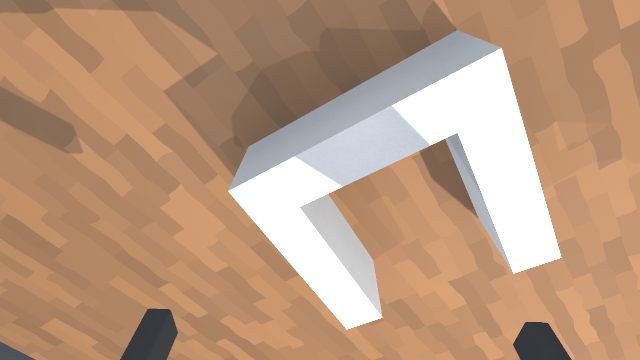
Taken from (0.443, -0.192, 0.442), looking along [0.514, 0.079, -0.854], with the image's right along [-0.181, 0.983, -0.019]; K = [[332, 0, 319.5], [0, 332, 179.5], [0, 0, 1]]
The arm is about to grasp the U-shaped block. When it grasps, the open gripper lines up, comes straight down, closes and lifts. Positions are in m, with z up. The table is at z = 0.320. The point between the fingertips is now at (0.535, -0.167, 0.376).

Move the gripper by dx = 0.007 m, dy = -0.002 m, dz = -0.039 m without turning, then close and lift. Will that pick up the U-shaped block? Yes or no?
Yes

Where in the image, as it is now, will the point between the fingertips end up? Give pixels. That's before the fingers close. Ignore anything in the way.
(332, 255)

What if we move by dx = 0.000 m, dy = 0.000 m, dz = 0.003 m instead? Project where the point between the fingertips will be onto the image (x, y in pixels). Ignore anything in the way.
(346, 335)

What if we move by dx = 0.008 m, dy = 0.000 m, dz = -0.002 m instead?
(340, 336)

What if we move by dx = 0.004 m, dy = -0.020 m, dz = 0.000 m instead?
(283, 327)

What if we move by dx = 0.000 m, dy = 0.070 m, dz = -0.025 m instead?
(514, 293)
